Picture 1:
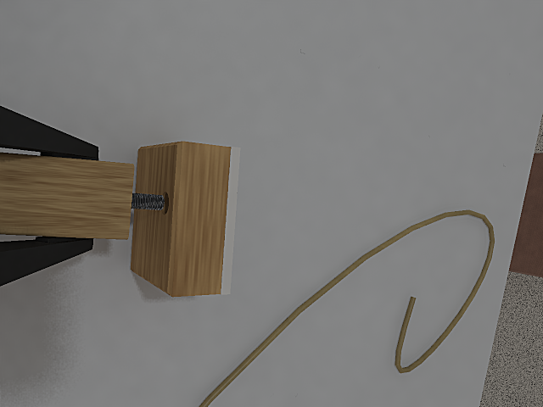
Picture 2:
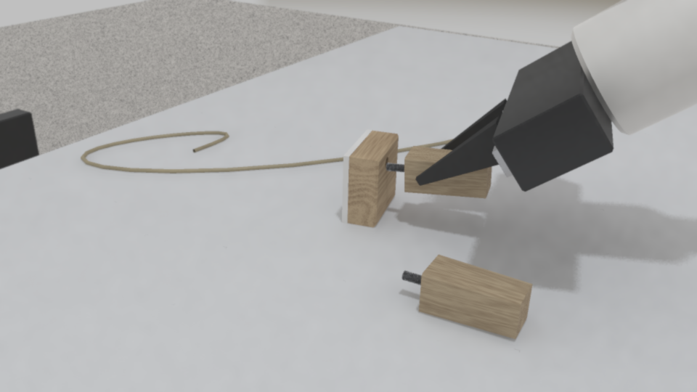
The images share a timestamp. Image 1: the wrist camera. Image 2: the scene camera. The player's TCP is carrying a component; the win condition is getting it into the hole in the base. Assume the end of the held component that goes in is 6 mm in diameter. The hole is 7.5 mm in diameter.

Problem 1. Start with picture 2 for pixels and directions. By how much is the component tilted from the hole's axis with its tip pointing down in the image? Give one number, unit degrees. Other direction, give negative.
3
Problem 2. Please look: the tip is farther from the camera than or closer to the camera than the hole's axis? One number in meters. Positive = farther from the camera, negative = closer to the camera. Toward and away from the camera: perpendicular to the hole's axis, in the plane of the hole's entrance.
0.001
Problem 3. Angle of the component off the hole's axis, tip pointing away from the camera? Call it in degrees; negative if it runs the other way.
2
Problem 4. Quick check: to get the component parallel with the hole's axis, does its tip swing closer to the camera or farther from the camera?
closer
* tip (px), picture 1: (161, 202)
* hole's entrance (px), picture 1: (164, 203)
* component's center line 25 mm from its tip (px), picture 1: (93, 198)
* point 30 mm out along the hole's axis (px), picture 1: (79, 199)
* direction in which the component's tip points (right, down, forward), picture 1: [0.81, 0.06, 0.58]
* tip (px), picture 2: (387, 166)
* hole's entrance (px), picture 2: (386, 163)
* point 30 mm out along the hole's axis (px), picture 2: (428, 169)
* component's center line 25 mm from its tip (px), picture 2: (421, 170)
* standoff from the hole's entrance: 0.000 m
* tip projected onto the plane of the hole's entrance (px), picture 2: (386, 166)
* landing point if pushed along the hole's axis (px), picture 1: (162, 202)
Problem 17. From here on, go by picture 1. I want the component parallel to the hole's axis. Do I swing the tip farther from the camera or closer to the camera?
closer
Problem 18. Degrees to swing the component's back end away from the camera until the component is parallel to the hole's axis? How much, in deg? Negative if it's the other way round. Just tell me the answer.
4
